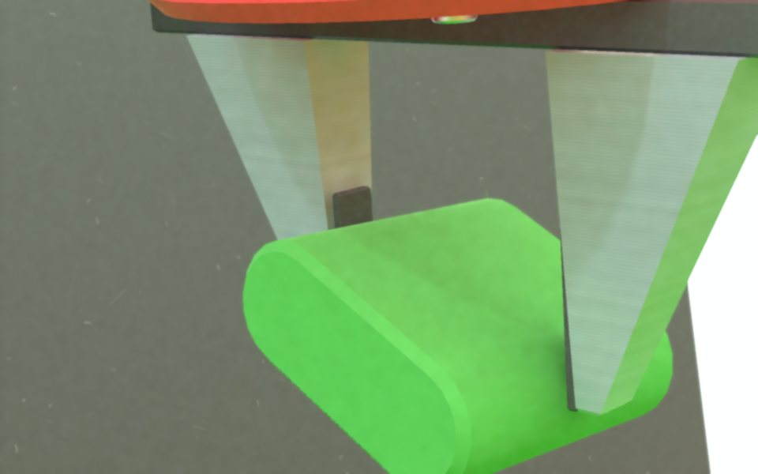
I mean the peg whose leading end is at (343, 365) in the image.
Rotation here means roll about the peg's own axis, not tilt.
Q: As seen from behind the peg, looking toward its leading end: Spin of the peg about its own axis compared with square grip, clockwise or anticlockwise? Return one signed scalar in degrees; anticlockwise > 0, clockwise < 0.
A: +26
